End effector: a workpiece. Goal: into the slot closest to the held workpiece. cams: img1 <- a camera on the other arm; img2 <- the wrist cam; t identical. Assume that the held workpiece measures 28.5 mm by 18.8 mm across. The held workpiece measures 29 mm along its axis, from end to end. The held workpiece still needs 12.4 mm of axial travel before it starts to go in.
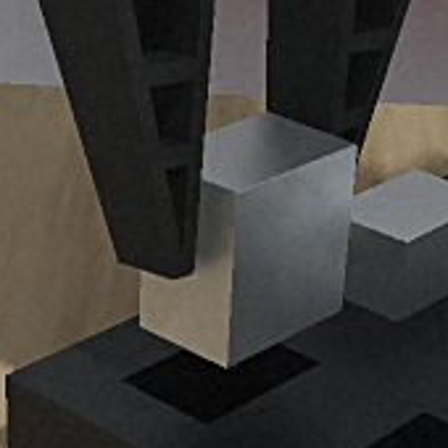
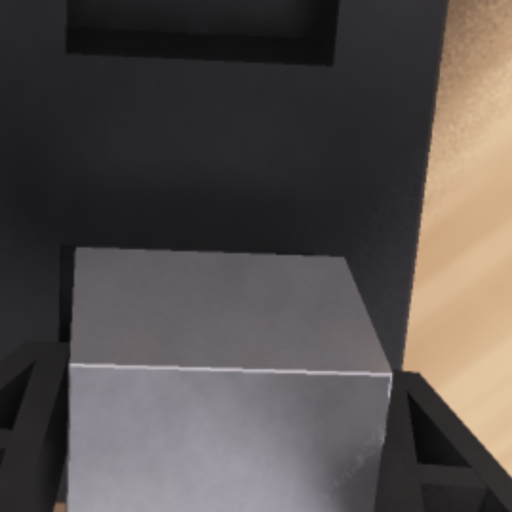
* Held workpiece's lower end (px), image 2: (205, 332)
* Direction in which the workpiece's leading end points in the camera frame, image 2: [-0.06, -0.39, 0.92]
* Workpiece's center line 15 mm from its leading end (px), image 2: (214, 393)
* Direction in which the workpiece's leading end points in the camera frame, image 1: [-0.06, 0.84, 0.53]
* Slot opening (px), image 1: (222, 371)
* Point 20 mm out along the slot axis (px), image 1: (228, 264)
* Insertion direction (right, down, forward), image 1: [-0.06, 0.84, 0.53]
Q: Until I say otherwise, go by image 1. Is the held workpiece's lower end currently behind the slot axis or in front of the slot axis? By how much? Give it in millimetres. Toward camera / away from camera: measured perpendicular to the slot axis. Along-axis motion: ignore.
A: 4 mm in front
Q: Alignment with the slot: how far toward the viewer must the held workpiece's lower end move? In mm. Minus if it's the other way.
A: -4
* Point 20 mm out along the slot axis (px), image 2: (193, 403)
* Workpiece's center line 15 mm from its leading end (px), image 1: (247, 234)
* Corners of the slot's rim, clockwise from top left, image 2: (60, 244), (315, 253), (300, 405), (56, 398)
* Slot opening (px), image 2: (184, 327)
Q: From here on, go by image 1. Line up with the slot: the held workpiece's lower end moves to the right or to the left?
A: Left
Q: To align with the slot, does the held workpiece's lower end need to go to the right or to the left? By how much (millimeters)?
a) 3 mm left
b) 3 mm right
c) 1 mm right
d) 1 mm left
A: a
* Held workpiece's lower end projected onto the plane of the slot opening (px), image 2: (198, 289)
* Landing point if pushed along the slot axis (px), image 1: (238, 384)
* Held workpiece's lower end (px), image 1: (242, 318)
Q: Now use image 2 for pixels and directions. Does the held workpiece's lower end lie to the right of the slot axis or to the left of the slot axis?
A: Right
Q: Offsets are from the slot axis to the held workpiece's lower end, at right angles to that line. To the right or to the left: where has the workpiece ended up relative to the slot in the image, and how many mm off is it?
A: To the right, 2 mm
